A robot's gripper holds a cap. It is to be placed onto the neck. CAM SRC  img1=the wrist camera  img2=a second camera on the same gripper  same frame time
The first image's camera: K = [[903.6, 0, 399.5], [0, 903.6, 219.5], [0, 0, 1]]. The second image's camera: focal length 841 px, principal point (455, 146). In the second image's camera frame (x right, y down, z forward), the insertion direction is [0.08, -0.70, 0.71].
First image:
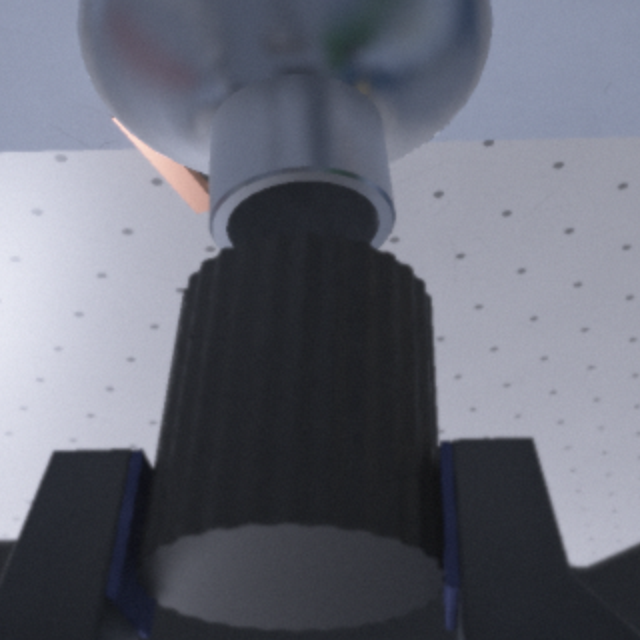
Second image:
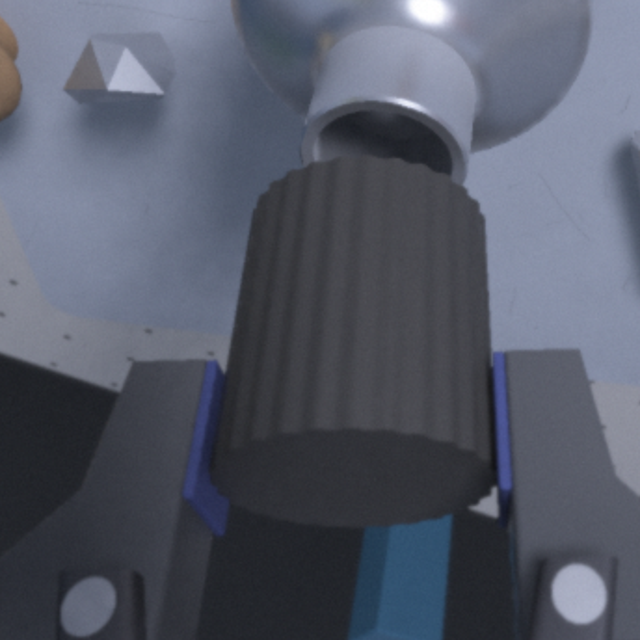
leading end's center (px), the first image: (308, 310)
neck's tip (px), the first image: (303, 227)
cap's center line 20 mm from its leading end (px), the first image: (299, 468)
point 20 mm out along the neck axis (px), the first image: (313, 370)
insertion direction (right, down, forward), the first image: [-0.12, -0.81, 0.57]
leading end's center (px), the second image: (370, 229)
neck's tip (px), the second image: (383, 162)
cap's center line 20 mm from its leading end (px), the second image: (361, 376)
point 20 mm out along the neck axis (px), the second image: (359, 280)
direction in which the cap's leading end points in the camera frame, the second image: [-0.02, -0.76, 0.65]
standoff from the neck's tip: 12.1 mm
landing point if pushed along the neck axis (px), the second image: (383, 162)
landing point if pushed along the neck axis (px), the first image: (303, 228)

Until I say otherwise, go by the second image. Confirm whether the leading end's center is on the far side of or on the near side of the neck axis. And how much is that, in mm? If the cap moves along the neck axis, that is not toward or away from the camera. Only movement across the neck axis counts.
0.1 mm to the near side

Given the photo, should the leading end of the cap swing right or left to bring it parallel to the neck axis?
right

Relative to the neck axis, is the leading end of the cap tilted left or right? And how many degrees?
7° left

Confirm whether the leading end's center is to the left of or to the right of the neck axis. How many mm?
0.1 mm right

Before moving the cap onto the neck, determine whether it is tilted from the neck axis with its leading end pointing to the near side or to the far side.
near side

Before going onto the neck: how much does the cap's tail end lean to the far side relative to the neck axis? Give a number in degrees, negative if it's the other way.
4

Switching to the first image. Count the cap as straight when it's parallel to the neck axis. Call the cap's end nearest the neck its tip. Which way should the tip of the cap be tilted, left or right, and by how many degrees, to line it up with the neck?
Left, 6 degrees

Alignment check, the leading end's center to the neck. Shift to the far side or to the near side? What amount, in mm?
0.1 mm to the near side

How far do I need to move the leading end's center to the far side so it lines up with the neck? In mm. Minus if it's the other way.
-0.1
